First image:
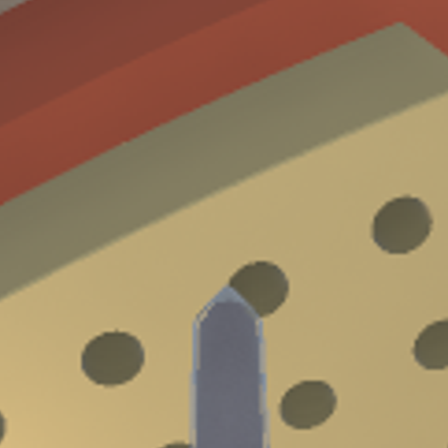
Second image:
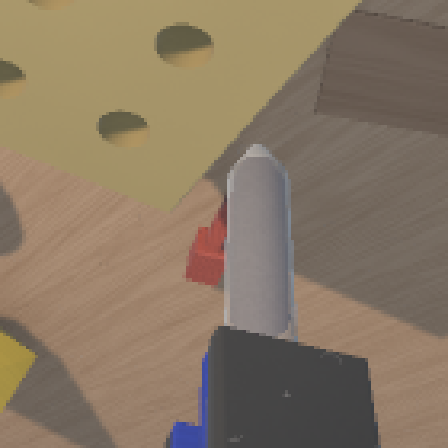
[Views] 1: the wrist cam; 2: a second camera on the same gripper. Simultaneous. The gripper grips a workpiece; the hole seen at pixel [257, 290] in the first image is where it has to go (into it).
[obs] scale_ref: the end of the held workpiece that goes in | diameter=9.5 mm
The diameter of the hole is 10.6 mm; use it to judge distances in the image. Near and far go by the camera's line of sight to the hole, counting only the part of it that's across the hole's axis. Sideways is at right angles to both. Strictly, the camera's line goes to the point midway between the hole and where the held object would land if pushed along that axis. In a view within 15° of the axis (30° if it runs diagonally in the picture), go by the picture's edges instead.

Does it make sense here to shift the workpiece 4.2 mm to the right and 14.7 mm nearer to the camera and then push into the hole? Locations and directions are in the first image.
No. That move goes the wrong way. Swing the workpiece's rear end 14° to the right, pivoting on its tip. Move the workpiece 4.2 mm to the right and 14.7 mm further from the camera. Then slide it straight in.
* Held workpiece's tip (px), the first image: (227, 293)
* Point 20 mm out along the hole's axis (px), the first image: (290, 354)
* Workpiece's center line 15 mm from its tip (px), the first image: (228, 359)
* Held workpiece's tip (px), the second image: (257, 149)
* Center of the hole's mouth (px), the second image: (184, 46)
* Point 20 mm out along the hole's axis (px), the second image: (166, 127)
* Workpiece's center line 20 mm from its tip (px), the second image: (259, 227)
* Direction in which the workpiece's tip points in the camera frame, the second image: [0.00, -0.79, 0.62]
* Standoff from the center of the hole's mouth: 20.4 mm
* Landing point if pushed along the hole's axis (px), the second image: (269, 65)
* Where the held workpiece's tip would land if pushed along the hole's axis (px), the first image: (198, 231)
